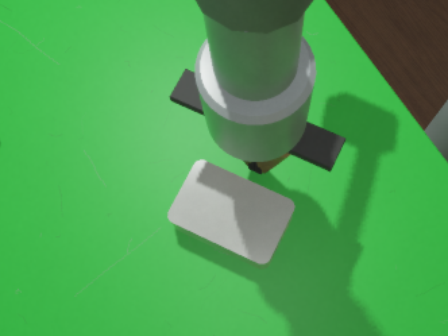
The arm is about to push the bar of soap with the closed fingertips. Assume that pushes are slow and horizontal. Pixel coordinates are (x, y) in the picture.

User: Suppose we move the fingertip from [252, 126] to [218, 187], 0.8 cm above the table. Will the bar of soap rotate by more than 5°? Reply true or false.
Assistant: true
